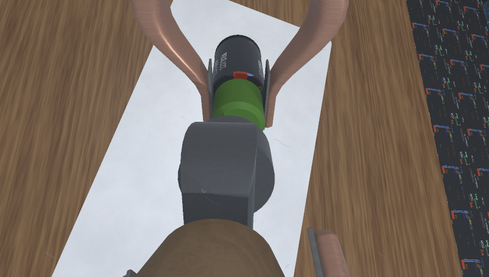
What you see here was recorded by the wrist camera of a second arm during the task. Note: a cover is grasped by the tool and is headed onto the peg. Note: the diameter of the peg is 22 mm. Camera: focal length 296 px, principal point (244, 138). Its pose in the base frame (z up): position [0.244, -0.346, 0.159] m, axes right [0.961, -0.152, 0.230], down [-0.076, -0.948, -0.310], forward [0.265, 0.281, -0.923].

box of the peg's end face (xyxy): [216, 108, 260, 143]
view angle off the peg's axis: 37.5 degrees
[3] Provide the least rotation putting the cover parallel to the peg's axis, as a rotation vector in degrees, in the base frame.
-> [16, -1, 5]
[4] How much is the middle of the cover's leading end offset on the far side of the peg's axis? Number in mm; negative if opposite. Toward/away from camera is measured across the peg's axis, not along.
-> -4.2
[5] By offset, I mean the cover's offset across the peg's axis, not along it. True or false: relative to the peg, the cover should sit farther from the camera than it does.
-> True
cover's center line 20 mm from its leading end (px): (225, 185)
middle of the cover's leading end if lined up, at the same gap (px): (238, 162)
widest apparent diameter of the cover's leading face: 82 px
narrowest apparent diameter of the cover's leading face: 73 px
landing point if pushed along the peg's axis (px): (230, 118)
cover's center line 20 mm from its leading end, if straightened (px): (228, 200)
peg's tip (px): (238, 127)
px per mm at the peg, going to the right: 2.5
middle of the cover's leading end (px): (229, 153)
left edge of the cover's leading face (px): (188, 152)
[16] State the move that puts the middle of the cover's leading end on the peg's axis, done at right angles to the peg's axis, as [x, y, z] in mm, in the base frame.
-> [3.4, -2.8, -2.9]
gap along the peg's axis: 20.6 mm
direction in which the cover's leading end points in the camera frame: [0.01, -0.40, 0.92]
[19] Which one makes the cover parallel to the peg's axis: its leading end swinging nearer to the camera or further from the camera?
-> nearer
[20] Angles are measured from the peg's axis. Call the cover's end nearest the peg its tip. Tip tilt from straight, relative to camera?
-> 16.3° away from the camera.
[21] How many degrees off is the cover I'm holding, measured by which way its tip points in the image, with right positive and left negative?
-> 1.9°
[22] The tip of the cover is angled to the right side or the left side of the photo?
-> It is angled to the right side.
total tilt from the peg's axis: 16.4 degrees
